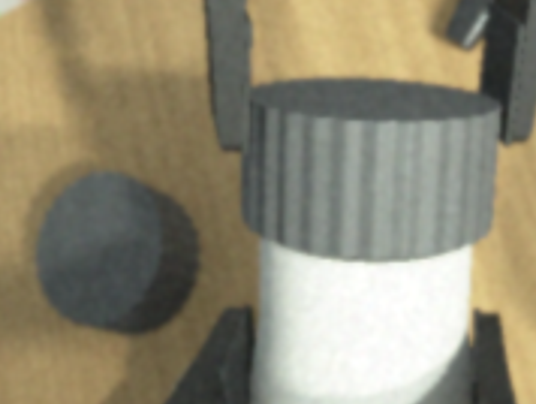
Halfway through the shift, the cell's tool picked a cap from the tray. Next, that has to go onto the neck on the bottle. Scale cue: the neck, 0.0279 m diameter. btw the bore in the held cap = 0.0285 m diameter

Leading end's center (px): [366, 218]
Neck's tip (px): [366, 229]
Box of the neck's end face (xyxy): [265, 202, 467, 263]
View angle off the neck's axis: 73°
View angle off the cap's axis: 73°
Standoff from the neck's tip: 1.6 mm
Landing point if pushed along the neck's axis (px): [366, 229]
